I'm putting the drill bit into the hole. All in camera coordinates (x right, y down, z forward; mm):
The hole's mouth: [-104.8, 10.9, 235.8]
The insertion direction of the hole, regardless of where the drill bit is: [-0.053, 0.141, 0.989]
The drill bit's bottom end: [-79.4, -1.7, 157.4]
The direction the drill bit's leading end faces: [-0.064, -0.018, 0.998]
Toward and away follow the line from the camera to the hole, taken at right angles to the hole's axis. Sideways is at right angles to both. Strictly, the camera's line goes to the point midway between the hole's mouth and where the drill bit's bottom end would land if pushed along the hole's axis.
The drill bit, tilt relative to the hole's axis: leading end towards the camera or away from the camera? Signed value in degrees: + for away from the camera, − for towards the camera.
3.2
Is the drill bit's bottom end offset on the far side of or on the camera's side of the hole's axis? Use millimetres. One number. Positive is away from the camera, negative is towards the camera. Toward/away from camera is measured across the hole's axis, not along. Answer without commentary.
-20.0
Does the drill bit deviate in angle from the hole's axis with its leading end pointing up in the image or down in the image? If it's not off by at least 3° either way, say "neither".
up
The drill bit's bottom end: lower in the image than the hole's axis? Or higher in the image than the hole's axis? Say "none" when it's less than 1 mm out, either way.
higher
